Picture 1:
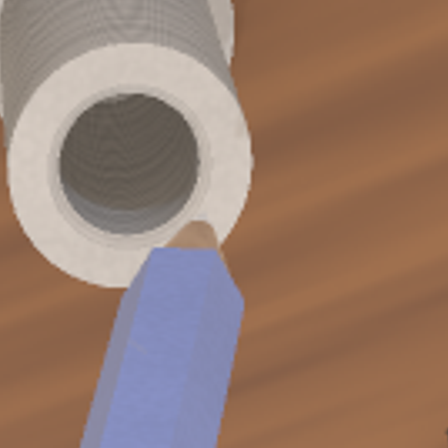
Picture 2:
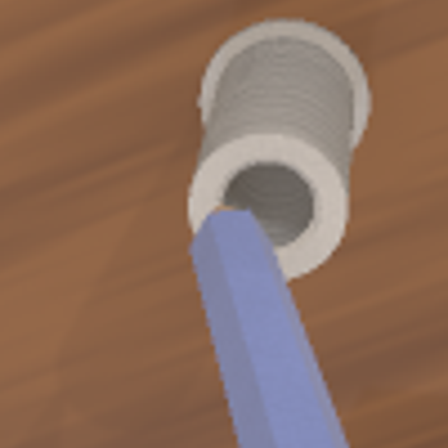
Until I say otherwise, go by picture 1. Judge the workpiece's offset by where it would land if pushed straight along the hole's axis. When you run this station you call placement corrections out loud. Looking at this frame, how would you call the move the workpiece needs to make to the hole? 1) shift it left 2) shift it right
1
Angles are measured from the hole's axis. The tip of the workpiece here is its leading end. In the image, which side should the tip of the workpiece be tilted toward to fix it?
Left
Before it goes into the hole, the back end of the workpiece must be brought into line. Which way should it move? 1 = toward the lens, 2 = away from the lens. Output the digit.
1
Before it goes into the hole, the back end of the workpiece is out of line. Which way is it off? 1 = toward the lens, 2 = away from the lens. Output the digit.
2
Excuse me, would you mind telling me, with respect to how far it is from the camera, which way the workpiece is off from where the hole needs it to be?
Too far from the camera
